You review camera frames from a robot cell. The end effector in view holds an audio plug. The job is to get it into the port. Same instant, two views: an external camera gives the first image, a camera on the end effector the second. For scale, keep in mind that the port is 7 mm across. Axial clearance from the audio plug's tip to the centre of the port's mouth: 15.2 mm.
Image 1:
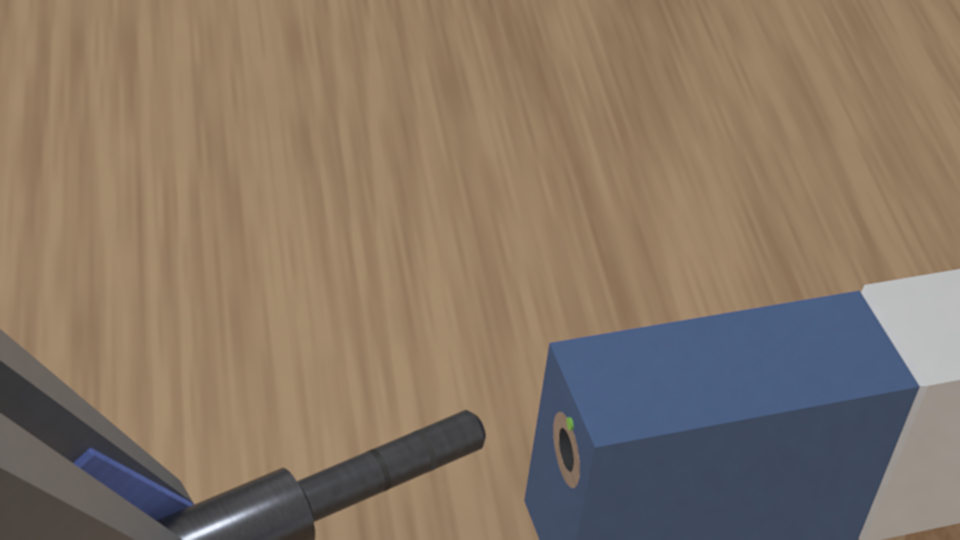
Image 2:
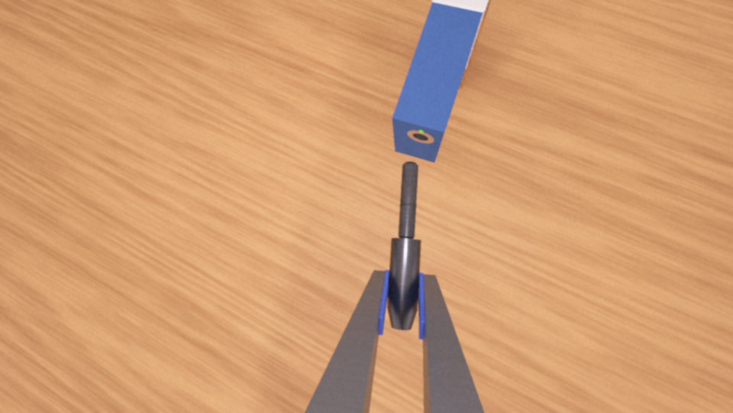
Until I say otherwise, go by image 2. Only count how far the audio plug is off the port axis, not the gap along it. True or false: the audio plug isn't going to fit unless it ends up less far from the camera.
False
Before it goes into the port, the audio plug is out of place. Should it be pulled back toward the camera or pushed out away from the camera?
Pushed out
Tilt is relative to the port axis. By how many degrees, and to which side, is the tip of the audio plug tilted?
15° to the left
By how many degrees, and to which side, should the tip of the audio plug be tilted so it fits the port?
15° to the right
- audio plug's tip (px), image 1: (478, 427)
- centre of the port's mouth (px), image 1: (566, 449)
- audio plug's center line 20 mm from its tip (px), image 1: (359, 478)
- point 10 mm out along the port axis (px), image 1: (505, 461)
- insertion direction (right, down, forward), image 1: [0.96, -0.15, 0.26]
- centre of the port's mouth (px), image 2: (420, 137)
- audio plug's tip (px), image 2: (410, 163)
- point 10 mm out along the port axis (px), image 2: (413, 158)
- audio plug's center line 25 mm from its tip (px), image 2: (406, 226)
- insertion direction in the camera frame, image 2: [0.32, -0.94, 0.12]
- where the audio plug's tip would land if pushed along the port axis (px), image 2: (422, 127)
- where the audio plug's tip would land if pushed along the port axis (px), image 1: (574, 409)
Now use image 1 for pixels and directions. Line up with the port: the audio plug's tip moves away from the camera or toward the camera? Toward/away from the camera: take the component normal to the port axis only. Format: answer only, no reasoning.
away
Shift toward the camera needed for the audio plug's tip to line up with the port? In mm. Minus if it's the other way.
-7.9
